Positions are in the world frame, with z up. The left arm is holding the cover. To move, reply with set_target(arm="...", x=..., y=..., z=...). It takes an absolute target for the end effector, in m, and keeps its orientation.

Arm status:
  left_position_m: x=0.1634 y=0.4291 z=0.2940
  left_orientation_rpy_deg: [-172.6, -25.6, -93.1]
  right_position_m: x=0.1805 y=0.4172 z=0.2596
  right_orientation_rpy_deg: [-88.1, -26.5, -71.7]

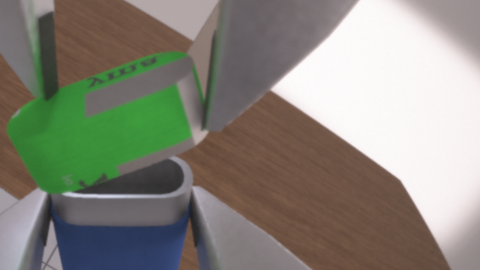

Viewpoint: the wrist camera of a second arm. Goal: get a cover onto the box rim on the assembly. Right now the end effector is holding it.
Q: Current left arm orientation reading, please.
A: [-172.6, -25.6, -93.1]
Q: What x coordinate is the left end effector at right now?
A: 0.1634 m
